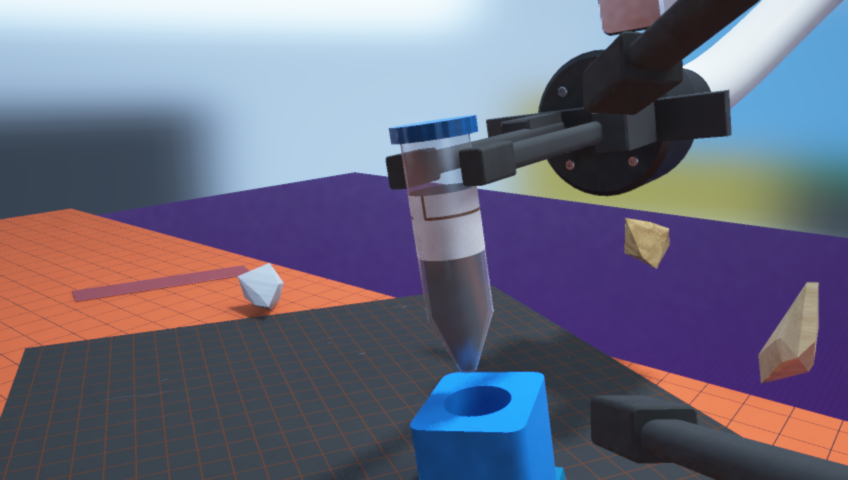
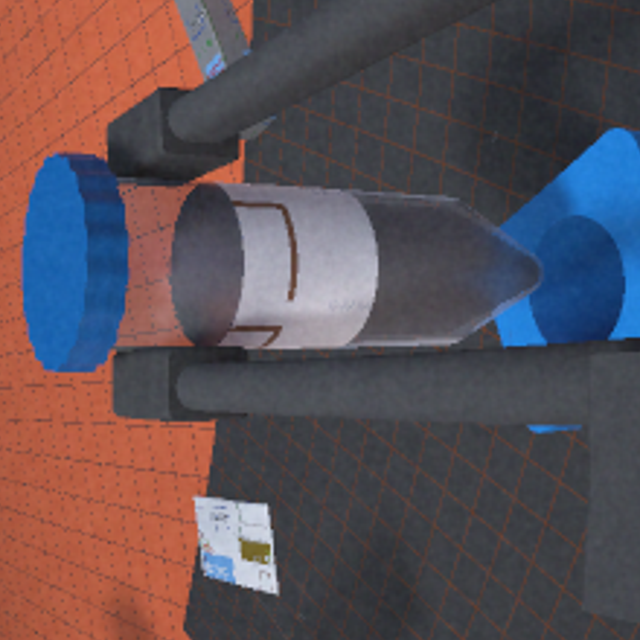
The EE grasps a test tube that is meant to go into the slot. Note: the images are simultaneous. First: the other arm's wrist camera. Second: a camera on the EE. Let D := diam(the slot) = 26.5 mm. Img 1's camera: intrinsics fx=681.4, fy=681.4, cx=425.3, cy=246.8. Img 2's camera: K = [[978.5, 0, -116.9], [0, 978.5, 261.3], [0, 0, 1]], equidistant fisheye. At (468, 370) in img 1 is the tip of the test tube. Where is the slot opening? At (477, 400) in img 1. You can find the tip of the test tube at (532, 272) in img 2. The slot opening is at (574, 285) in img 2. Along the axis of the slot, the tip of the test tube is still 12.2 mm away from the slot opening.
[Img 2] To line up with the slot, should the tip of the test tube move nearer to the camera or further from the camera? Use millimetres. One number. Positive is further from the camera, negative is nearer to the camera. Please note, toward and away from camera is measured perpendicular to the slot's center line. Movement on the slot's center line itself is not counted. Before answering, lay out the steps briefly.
Img 2: tip at (532, 272), slot at (574, 285)
Img 1: tip at (468, 370), slot at (477, 400)
Let g be the gap along the axis, d the offset away from img 2's camera, and s the offset downward in img 2
s ≈ -2.3 mm
In img 2 it looks 8.3 mm out along the axis: 0.67 g + 0.75 d + 0.01 s = 8.3
In img 1 it looks 11.7 mm out along the axis: 0.91 g - 0.3 d - 0.3 s = 11.7
Solving: g = 12.2 mm, d = 0.2 mm
Answer: -0.2
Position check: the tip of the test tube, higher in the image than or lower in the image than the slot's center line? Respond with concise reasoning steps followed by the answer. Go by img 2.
Tip at (532, 272), slot at (574, 285)
Gap along the axis ≈ 12.2 mm
Pushed straight in, it lands at (574, 273)
Its miss has a component of 12.1 px toward the top of the picture
Scale that way ≈ 5.32 px/mm
Offset = 12.1 / 5.32 = 2.3 mm
Answer: Higher
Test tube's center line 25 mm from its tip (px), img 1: (459, 308)
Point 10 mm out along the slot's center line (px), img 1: (473, 376)
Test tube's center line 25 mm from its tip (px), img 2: (434, 270)
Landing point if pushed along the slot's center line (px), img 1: (472, 399)
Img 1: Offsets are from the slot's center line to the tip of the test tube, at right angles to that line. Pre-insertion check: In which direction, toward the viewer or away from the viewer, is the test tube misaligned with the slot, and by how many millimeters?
Away from the viewer, 1.5 mm
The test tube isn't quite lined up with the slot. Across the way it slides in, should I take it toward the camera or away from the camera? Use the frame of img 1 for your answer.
toward
